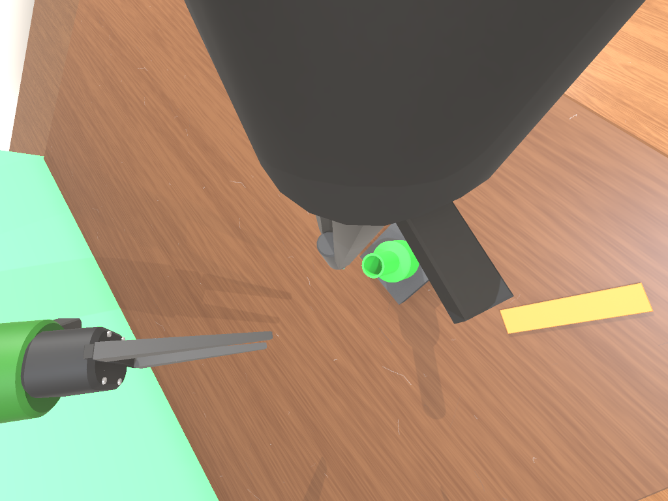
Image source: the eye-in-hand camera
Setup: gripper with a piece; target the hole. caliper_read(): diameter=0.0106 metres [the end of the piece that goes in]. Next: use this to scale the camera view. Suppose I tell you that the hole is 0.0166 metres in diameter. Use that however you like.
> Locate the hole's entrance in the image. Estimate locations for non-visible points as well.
(372,265)

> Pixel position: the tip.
(343,267)

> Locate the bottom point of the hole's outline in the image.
(375,275)

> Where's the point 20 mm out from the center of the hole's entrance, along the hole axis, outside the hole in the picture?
(361,268)

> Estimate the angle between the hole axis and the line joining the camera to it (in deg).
27

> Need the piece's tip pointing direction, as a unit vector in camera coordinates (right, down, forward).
[0.13, 0.24, 0.96]

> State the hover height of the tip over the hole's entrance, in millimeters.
34.4

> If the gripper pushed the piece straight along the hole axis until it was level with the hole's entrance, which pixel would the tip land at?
(365,263)

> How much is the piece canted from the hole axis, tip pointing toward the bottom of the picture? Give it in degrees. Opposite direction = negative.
12

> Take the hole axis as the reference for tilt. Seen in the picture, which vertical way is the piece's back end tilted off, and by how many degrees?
Up, 12°

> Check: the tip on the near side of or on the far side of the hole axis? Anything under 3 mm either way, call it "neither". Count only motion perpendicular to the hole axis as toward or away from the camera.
Far side

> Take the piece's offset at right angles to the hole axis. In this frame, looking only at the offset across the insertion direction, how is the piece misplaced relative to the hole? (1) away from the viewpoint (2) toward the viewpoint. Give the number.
1

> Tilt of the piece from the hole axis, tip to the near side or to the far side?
Far side
